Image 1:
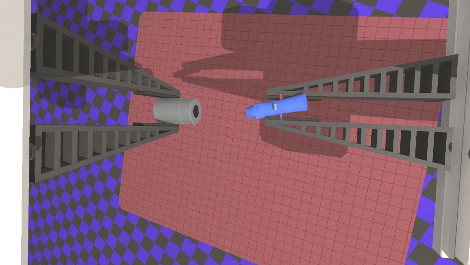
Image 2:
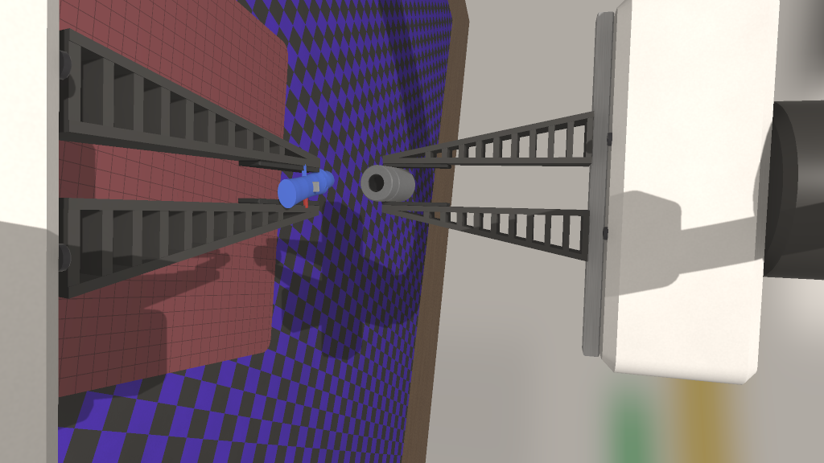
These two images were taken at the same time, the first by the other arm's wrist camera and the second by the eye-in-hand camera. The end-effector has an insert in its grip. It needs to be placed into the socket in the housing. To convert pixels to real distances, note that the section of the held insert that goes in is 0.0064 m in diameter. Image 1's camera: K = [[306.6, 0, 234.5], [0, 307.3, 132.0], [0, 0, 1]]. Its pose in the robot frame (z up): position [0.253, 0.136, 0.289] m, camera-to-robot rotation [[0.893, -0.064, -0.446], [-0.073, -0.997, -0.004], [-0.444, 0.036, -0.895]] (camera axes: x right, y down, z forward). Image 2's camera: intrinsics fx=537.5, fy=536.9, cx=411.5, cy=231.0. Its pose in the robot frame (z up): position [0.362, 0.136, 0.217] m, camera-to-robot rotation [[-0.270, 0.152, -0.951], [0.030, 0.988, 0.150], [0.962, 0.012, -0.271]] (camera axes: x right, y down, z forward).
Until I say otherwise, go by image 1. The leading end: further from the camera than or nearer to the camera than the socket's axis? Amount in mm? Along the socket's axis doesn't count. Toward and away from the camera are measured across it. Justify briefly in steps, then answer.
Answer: Image 1: leading end at (248, 112), socket at (196, 111)
Image 2: leading end at (326, 179), socket at (376, 183)
Let g be the gap along the axis, d the offset away from image 1's camera, and s the offset downward in image 1
s ≈ 0.2 mm
In image 1 it looks 28.5 mm out along the axis: 0.9 g + 0.44 d = 28.5
In image 2 it looks 17.7 mm out along the axis: 0.46 g + 0.88 d + 0.1 s = 17.7
Solving: g = 29.3 mm, d = 4.8 mm
=> 4.8 mm further
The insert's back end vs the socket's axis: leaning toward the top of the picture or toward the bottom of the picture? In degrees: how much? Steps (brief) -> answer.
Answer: Leading end at (248, 112)
30 mm back along its center line: (301, 102)
If it were straight, that would be at (304, 113)
The difference has a component of 10.9 px toward the top of the picture
At about 1.99 px/mm, that's 10.9 / 1.99 = 5.5 mm
Its back end leans asin(5.5 / 30) = 11° that way, so its leading end points toward the bottom of the picture
=> 11° up
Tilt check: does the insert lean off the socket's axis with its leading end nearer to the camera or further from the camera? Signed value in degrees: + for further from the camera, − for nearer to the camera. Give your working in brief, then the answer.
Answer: If it were straight, the insert would be seen about 74° from end-on
It's seen about 64° from end-on
Its back end leans 74 - 64 = 10° nearer to the camera, so its leading end points further from the camera
=> 10
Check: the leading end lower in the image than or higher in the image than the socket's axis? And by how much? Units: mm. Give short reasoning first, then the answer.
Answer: Leading end at (248, 112), socket at (196, 111)
Gap along the axis ≈ 29.3 mm
Pushed straight in, it lands at (199, 111)
Its miss has a component of 0.4 px toward the bottom of the picture
Scale that way ≈ 1.76 px/mm
Offset = 0.4 / 1.76 = 0.2 mm
=> 0.2 mm lower
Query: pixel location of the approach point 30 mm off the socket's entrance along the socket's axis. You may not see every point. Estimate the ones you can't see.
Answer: (247, 112)
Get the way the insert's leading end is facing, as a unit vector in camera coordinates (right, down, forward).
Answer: [-0.86, 0.13, 0.49]
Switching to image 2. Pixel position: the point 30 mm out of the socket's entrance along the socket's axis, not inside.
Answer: (336, 179)
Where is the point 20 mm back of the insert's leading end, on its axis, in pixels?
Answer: (303, 187)
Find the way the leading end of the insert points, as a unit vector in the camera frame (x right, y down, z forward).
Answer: [0.21, -0.22, 0.95]
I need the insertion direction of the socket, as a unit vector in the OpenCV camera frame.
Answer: [0.40, -0.04, 0.92]
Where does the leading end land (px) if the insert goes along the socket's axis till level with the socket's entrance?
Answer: (365, 182)
